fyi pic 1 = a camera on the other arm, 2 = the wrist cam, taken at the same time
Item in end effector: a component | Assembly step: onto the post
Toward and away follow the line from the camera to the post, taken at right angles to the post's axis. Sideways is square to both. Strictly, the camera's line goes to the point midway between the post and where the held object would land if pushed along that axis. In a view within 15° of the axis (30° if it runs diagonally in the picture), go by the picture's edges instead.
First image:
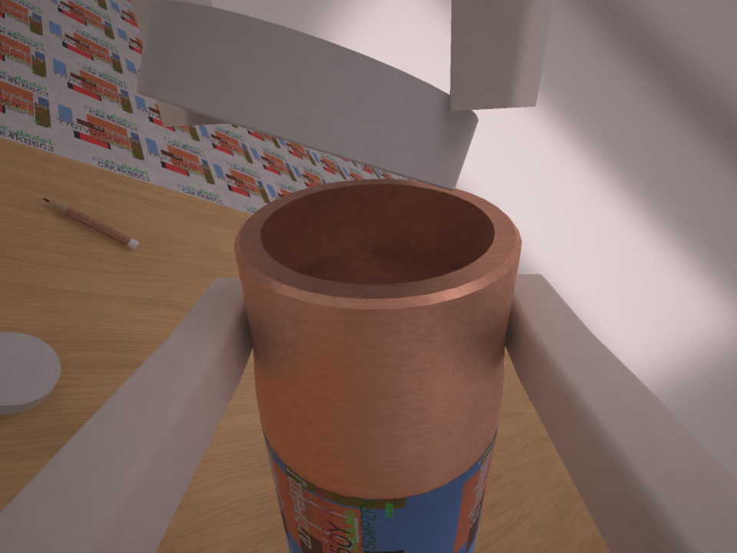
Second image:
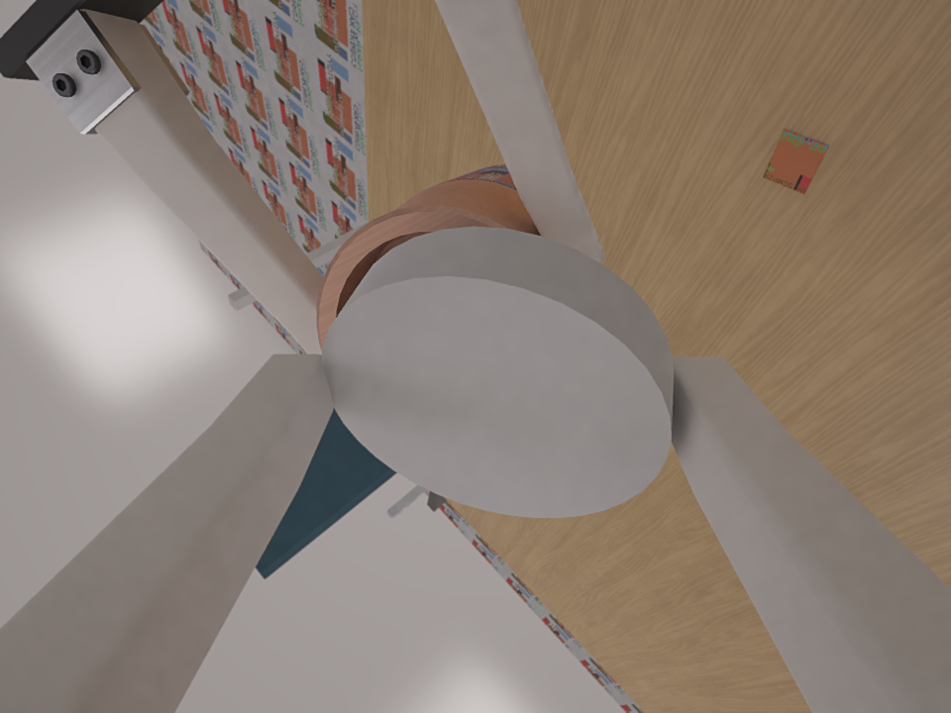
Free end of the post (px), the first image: (376, 223)
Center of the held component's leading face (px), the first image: (307, 145)
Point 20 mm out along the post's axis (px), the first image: (375, 109)
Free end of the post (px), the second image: (436, 338)
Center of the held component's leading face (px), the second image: (503, 367)
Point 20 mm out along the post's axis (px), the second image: (409, 377)
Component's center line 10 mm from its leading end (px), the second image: (488, 409)
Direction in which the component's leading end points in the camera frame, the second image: [0.27, -0.69, 0.68]
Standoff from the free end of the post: 13 mm
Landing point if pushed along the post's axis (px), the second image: (510, 343)
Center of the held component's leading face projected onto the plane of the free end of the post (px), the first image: (313, 207)
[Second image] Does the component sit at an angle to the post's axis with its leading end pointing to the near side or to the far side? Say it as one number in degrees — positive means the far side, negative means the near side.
-24
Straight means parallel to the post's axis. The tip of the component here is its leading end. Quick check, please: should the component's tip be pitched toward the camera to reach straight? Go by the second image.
No
